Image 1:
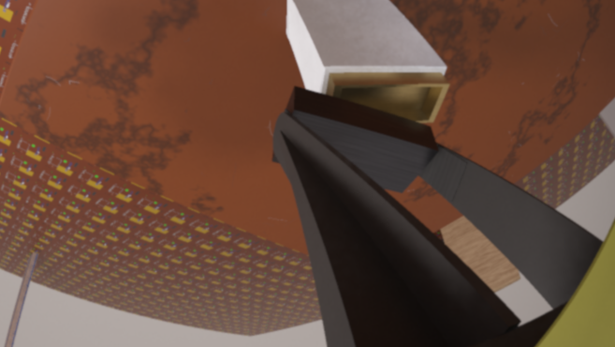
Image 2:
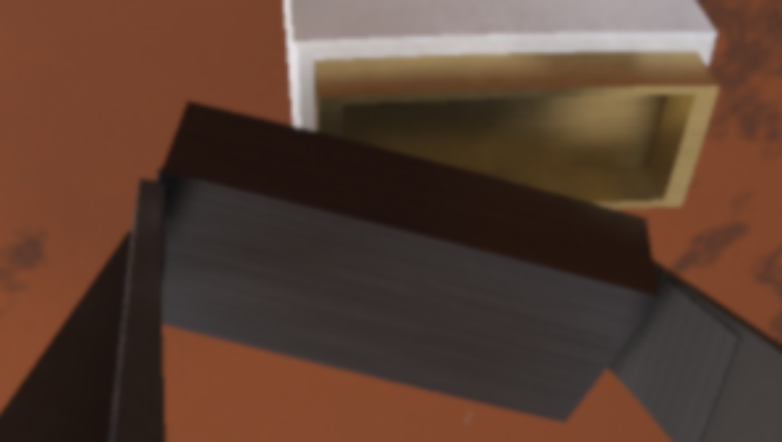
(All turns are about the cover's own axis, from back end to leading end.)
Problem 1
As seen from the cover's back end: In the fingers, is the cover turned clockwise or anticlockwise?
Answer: anticlockwise

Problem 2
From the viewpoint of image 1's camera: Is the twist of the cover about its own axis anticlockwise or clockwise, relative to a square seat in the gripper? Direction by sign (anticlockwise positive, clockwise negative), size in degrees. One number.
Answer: 3

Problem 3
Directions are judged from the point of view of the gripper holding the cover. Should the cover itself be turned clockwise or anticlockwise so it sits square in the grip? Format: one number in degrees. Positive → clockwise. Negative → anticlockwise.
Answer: 3

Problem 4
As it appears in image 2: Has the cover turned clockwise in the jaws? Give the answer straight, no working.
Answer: no

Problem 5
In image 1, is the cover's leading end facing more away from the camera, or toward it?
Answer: away
